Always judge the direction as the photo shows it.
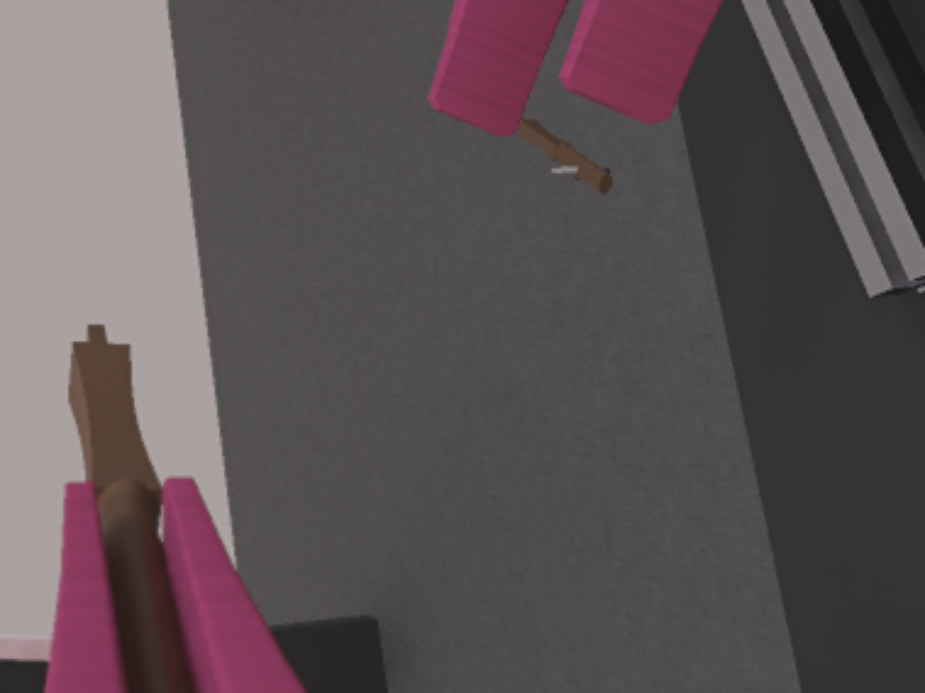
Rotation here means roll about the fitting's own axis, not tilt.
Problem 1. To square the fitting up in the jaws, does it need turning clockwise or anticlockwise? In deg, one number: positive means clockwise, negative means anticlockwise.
-5
